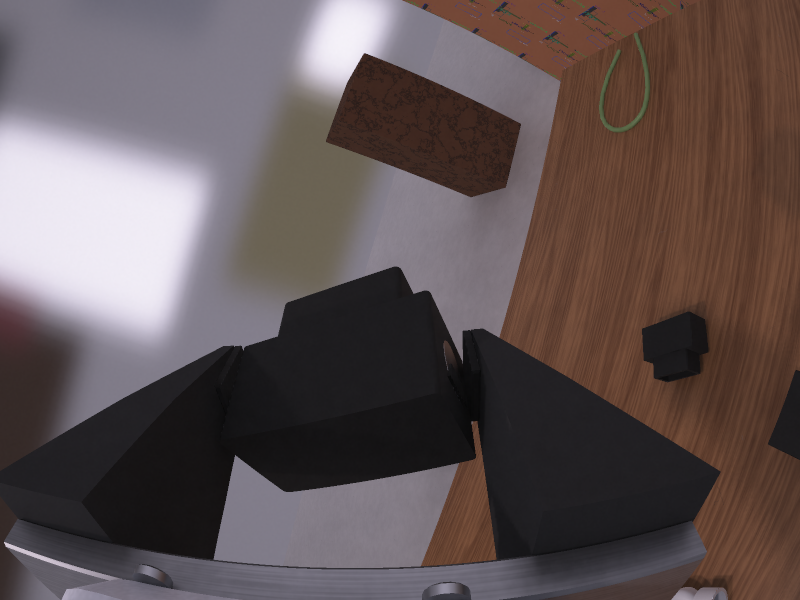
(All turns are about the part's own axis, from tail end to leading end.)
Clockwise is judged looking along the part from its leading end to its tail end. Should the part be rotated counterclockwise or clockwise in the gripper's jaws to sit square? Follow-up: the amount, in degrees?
17 degrees counterclockwise
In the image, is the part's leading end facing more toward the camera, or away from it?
Away
